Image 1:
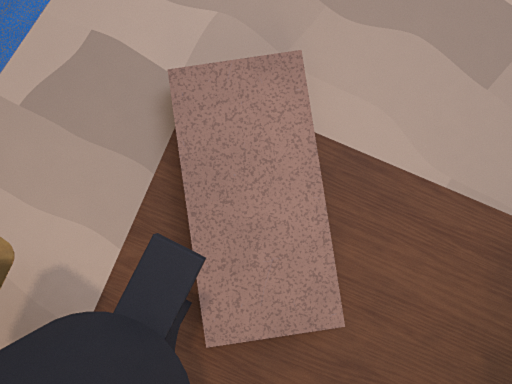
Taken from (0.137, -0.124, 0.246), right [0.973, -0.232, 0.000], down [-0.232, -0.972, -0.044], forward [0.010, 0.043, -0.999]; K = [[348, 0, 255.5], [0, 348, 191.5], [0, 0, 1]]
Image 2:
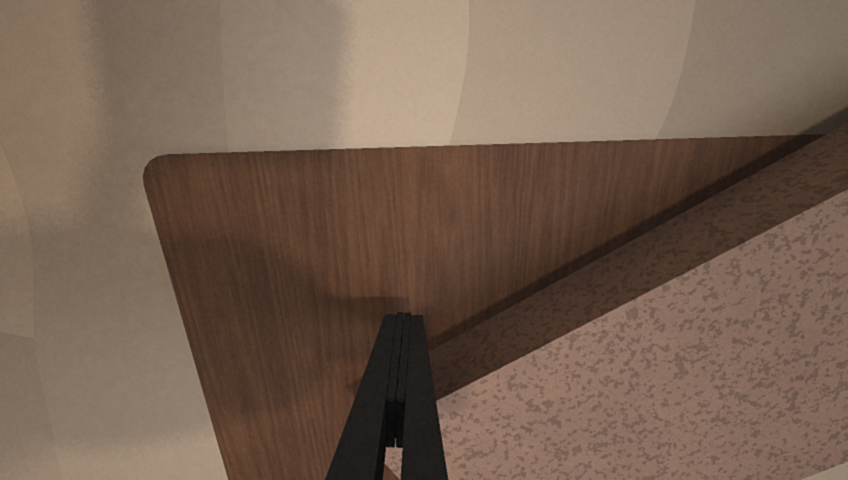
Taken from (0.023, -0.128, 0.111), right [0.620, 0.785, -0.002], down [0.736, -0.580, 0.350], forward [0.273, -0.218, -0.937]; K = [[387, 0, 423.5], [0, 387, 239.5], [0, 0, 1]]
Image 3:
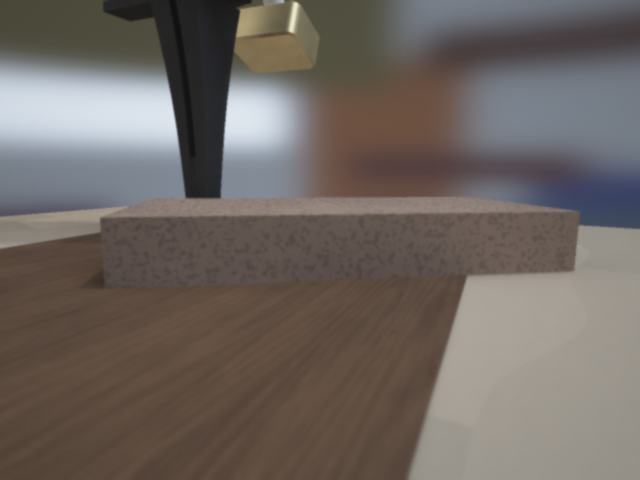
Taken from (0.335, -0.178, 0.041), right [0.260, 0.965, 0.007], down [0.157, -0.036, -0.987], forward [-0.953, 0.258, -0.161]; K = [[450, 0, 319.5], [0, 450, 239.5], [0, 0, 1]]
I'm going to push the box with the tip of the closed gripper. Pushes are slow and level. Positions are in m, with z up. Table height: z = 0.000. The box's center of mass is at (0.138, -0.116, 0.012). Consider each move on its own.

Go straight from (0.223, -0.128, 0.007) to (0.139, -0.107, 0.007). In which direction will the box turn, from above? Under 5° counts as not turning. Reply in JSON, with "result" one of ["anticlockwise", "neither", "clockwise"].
{"result": "anticlockwise"}

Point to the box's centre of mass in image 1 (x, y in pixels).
(254, 196)

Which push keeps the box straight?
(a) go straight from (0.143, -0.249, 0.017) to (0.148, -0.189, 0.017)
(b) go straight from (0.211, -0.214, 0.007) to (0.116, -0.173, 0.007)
(a)

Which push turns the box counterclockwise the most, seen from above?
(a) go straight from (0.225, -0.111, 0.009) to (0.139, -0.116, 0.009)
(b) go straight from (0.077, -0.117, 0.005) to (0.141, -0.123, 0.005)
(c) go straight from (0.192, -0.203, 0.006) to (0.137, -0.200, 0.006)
(b)

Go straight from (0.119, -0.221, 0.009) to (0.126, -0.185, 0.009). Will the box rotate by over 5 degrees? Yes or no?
No

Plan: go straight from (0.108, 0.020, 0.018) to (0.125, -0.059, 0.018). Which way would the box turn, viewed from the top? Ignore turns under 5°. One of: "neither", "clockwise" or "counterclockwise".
neither
